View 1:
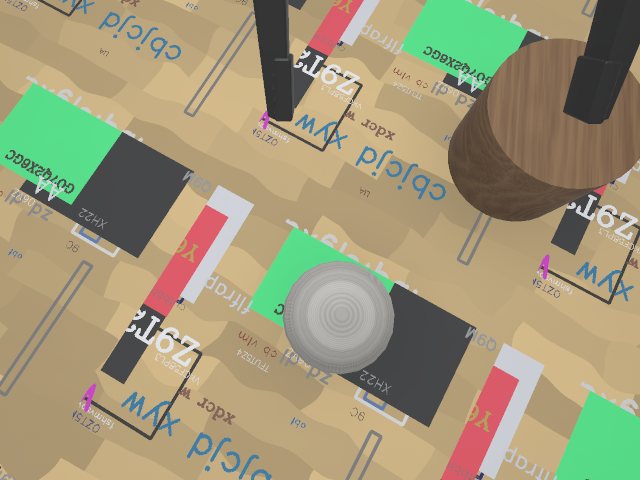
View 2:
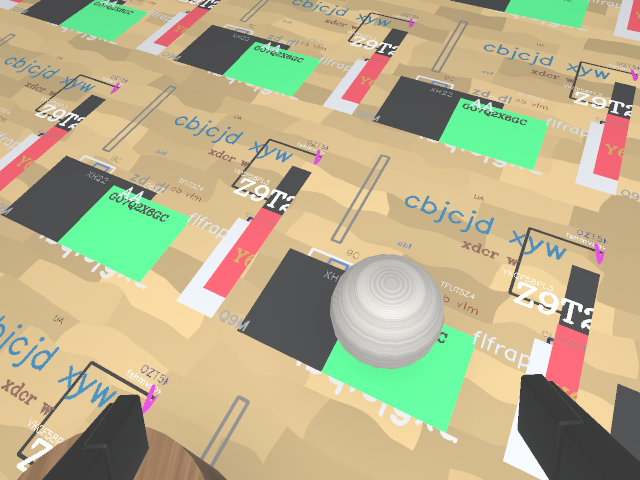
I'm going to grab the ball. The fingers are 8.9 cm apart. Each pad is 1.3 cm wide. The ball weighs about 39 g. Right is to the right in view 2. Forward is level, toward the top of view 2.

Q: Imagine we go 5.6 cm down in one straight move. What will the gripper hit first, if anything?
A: The wooden cylinder
